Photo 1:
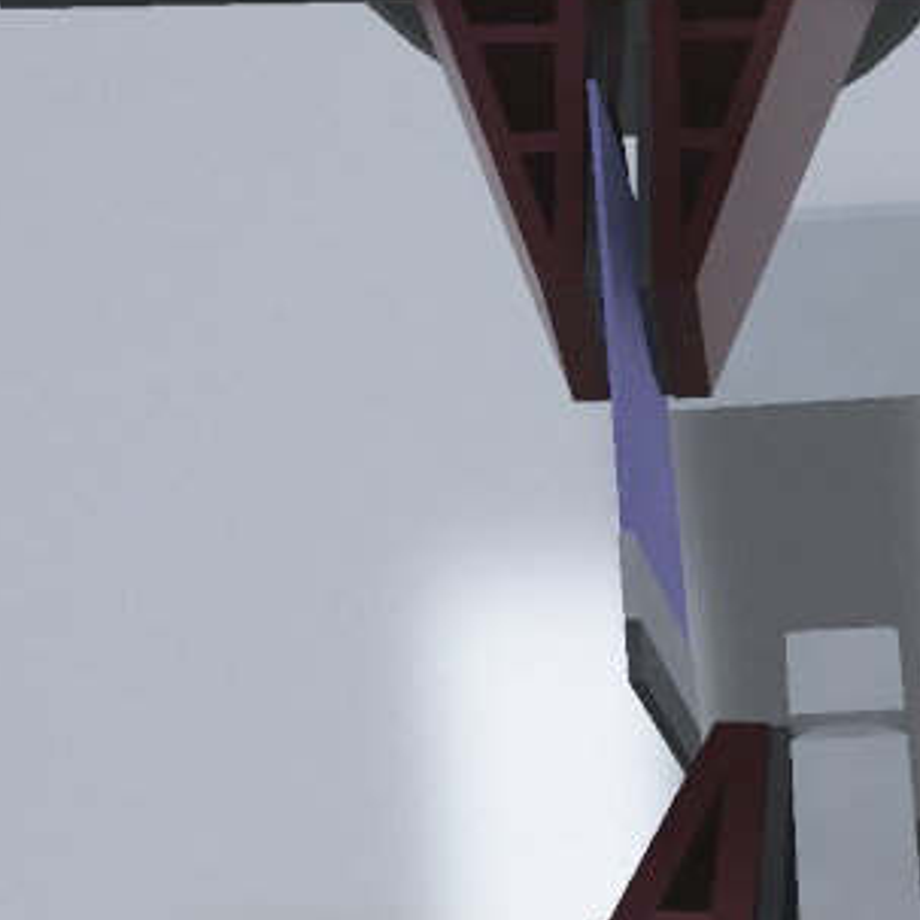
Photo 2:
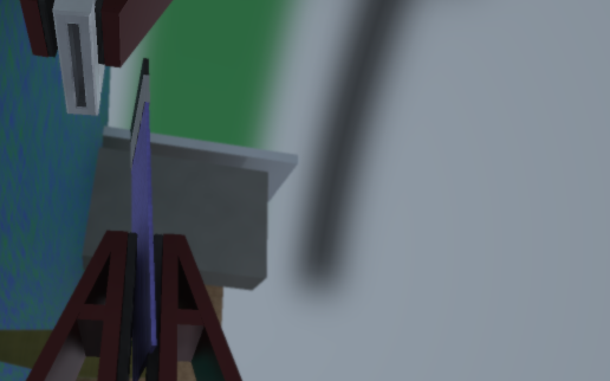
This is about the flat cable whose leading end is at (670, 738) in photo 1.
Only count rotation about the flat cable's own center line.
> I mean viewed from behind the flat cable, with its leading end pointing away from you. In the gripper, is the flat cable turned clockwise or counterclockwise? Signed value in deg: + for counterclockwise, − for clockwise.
-7
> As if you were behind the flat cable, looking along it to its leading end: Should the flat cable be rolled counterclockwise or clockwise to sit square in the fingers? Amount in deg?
Counterclockwise, 7 degrees
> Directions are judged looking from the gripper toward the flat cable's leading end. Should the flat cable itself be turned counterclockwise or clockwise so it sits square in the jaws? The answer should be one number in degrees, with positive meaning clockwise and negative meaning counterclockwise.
-7
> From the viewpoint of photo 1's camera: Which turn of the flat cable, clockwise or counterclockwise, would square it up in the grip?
Clockwise
